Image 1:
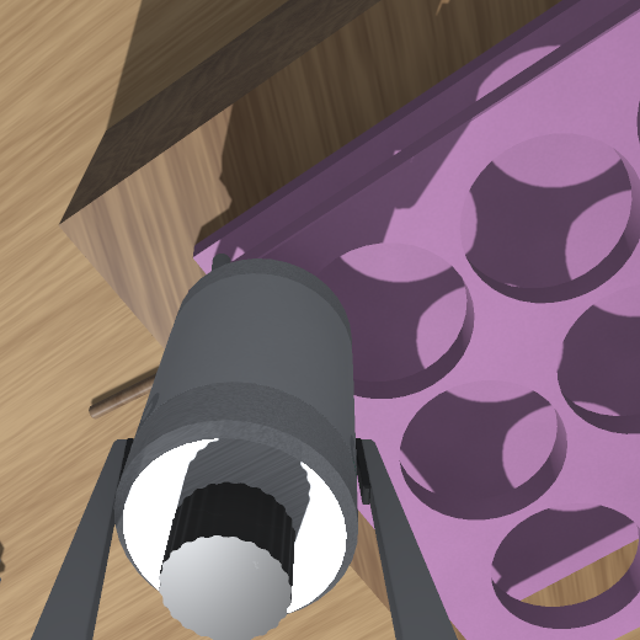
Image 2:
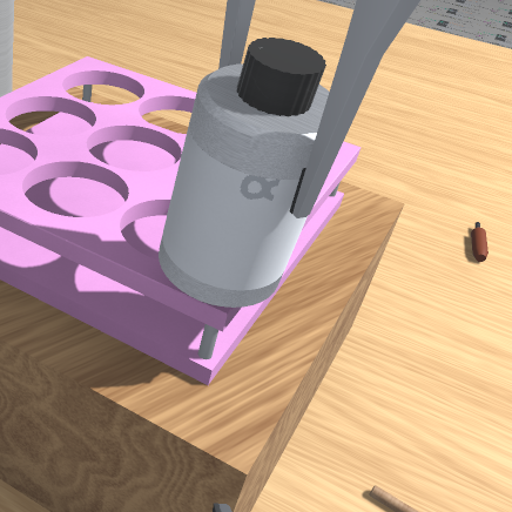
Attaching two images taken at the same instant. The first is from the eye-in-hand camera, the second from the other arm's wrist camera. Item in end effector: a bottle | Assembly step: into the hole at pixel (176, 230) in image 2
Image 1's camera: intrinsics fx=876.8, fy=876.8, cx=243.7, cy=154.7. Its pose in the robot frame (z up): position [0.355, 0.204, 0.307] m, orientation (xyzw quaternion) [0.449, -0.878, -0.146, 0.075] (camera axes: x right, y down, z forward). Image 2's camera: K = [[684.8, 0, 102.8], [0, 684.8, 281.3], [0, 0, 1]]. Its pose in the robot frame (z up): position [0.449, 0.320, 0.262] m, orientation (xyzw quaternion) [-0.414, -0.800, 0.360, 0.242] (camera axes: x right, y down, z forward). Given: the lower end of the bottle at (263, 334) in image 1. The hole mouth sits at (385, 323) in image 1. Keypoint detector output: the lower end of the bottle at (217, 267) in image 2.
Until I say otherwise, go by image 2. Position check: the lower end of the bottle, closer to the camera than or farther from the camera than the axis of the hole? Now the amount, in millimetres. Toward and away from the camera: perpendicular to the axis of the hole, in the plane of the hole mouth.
24.3 mm closer
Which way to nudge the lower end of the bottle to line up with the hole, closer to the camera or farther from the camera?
Farther
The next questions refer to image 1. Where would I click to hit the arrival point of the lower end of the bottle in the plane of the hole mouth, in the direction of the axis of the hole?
(262, 324)
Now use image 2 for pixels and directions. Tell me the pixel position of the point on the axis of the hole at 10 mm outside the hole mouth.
(180, 207)
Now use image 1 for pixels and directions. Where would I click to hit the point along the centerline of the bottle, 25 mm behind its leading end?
(253, 396)
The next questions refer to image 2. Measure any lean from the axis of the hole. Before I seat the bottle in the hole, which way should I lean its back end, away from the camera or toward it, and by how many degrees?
Away from the camera, by 5 degrees.
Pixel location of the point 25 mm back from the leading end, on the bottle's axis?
(236, 209)
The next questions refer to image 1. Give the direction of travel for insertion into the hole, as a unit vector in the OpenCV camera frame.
[0.00, -0.32, 0.95]
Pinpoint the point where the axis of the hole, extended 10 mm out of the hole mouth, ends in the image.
(392, 345)
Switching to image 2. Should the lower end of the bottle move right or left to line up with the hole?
Left
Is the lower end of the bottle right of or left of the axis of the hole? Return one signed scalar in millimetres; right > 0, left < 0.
17.0
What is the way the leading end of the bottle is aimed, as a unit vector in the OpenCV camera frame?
[-0.12, 0.71, 0.69]
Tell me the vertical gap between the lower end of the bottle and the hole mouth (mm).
4.7
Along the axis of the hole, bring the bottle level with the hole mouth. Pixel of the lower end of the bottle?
(215, 277)
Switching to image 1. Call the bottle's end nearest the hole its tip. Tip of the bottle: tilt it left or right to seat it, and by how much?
Left by 5°
